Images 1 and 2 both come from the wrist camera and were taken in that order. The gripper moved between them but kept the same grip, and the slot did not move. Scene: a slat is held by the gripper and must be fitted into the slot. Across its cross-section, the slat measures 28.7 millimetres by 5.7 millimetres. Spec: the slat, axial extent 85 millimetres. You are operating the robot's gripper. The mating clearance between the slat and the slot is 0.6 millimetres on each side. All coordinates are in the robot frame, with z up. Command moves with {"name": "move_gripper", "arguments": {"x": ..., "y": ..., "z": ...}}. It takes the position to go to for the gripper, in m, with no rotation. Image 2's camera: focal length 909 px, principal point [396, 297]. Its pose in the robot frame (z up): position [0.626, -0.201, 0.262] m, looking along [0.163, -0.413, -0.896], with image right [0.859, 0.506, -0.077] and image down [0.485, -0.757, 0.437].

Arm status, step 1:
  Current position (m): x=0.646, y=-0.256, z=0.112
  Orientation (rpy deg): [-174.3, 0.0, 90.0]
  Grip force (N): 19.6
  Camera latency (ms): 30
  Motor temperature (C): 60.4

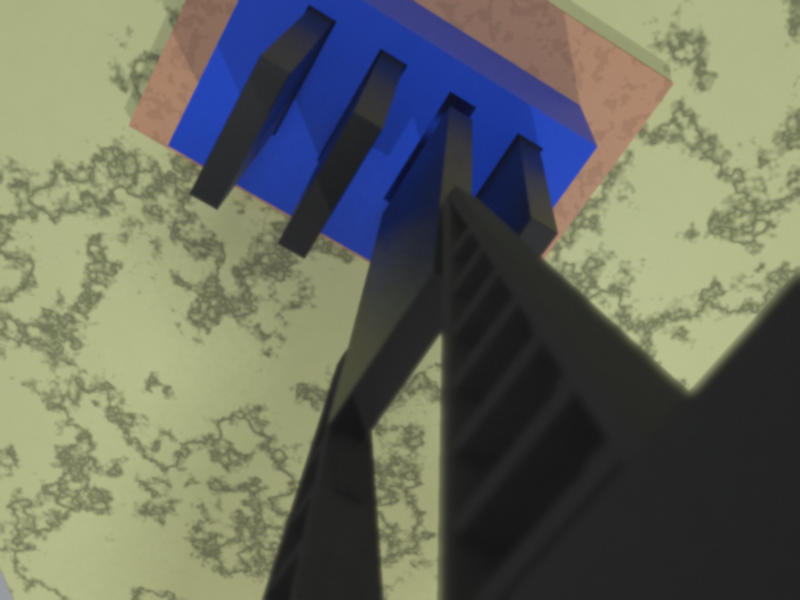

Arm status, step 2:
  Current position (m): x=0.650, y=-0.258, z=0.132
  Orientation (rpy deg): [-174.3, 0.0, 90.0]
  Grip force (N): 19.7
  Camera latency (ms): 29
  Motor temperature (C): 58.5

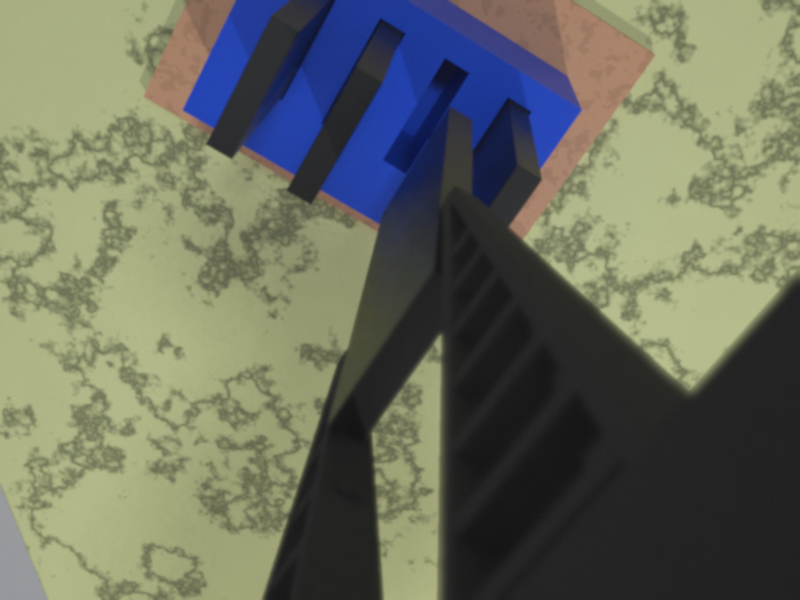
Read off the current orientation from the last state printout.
[-174.3, 0.0, 90.0]
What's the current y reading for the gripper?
-0.258
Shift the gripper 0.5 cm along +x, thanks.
{"name": "move_gripper", "arguments": {"x": 0.655, "y": -0.258, "z": 0.132}}
